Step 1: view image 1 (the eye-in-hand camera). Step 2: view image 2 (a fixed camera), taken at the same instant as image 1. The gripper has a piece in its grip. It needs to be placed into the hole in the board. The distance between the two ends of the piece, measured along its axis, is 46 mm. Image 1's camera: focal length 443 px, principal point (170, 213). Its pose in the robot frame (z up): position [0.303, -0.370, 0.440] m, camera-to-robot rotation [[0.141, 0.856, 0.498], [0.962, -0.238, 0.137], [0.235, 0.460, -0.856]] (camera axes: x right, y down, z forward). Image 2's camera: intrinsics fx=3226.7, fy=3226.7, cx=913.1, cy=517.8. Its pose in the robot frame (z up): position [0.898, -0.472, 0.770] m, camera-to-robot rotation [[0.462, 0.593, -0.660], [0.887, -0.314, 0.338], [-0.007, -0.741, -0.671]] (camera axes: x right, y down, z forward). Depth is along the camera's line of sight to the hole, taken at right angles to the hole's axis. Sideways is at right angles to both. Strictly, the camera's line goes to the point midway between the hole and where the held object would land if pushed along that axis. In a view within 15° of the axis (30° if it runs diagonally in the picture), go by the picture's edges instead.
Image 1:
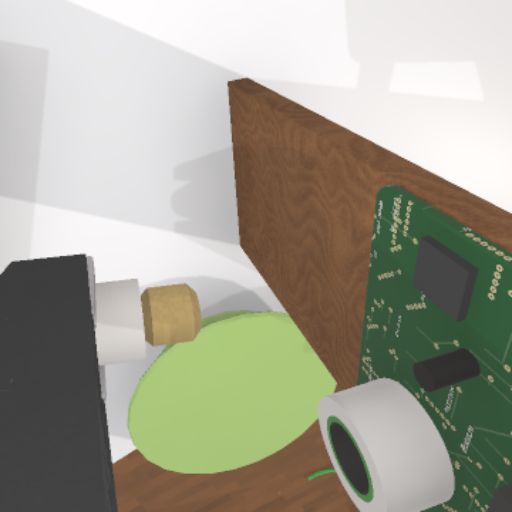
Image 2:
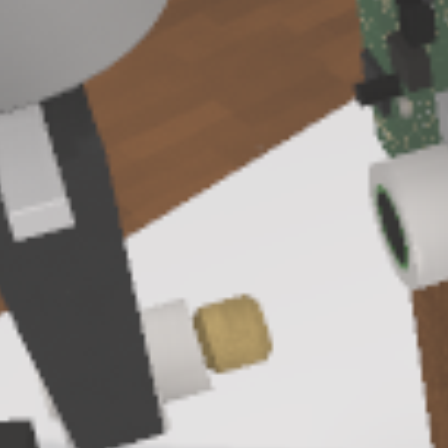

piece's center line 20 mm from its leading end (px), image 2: (169, 352)
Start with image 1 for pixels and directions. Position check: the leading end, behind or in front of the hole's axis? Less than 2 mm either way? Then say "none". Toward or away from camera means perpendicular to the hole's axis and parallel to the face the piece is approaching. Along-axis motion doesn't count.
none
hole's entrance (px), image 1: (348, 457)
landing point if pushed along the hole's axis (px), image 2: (370, 292)
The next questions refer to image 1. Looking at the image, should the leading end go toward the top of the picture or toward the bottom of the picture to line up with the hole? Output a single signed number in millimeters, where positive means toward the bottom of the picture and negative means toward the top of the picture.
+39.8
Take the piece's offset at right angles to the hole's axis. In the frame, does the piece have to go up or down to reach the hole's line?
It has to go down in the frame.
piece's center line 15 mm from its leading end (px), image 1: (137, 318)
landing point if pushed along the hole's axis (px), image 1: (280, 287)
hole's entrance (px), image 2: (392, 227)
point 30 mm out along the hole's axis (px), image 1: (219, 501)
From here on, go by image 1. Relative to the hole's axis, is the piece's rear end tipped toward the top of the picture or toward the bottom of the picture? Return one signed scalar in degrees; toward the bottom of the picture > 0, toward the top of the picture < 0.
-8
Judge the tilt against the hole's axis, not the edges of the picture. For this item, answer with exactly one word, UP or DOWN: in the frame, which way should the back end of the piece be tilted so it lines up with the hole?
DOWN
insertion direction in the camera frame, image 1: [0.96, -0.24, 0.14]
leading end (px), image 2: (265, 324)
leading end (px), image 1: (196, 310)
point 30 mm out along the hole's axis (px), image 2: (244, 271)
